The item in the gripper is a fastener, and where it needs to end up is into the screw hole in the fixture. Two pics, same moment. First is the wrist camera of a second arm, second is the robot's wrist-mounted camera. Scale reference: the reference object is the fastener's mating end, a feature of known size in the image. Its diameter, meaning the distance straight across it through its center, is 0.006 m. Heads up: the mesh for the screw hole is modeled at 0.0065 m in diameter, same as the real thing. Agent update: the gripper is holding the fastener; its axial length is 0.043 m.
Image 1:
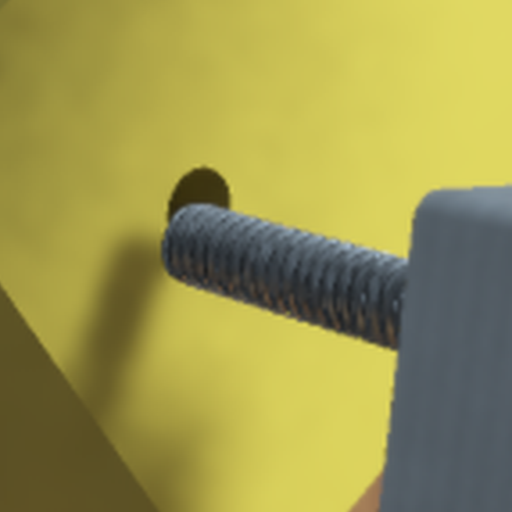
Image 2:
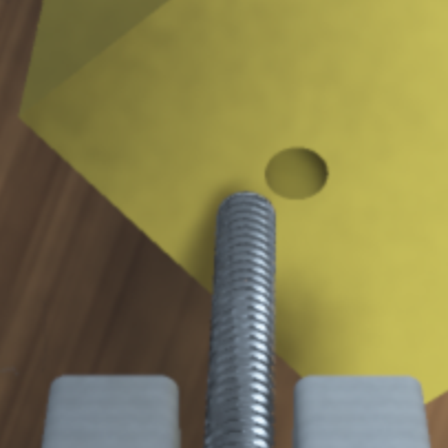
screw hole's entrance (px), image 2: (296,173)
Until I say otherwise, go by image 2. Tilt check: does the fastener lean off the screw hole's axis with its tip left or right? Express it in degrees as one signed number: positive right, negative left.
1
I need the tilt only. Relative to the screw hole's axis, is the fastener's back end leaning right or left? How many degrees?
left, 1°
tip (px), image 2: (246,213)
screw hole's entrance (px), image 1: (199,210)
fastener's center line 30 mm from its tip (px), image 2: (239,431)
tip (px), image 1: (190,243)
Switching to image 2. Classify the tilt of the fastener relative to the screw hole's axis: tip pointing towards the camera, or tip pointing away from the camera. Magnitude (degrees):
towards, 1°
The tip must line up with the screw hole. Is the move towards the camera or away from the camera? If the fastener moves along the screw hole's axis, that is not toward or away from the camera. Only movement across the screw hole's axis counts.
towards
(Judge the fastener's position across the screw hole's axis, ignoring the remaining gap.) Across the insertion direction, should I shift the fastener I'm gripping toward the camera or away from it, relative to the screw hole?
I should shift it toward the camera.
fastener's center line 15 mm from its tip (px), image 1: (336,285)
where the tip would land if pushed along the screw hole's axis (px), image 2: (246,185)
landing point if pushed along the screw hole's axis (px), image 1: (146,232)
